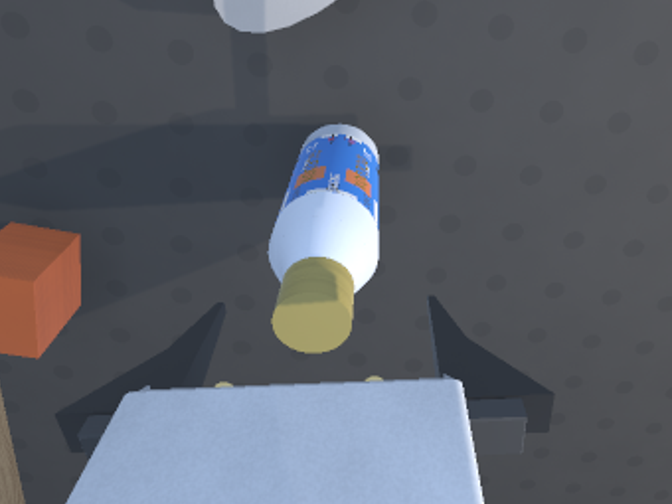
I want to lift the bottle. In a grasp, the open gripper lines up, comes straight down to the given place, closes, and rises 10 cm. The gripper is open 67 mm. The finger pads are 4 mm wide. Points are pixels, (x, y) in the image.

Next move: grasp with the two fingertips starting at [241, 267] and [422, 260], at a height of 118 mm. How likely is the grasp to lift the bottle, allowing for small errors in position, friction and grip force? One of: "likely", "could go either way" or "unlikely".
unlikely
